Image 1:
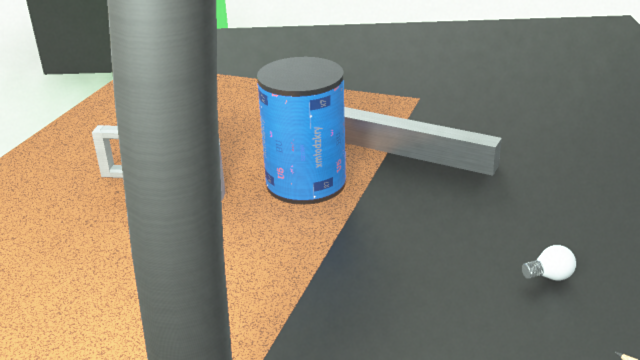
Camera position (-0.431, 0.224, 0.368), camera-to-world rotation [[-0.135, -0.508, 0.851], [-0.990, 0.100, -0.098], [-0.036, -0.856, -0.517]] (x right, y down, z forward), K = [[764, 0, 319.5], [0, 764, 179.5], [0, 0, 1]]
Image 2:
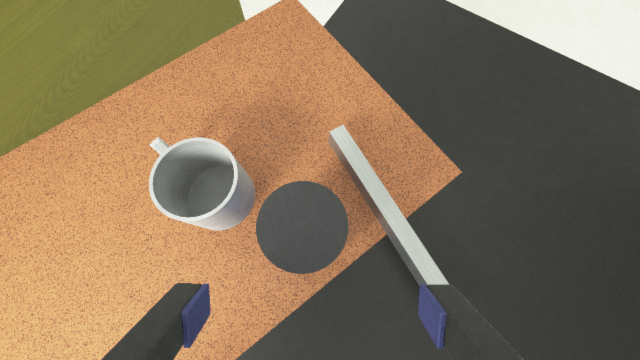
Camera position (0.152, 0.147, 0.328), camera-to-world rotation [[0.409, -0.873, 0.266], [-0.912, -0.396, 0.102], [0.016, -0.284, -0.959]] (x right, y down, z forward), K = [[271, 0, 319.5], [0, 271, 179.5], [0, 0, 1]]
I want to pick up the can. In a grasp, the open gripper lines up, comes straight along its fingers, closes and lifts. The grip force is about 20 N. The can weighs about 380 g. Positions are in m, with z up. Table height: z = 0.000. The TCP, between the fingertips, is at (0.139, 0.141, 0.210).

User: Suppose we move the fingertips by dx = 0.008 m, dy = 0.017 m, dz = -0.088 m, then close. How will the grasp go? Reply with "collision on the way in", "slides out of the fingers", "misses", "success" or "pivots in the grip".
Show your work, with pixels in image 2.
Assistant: Open fingertips: (240, 261) and (356, 261)
Their height above the table: 0.121 m
Way in: clear.
Between the pads: nothing. They close 0.010 m short of it.
Answer: misses
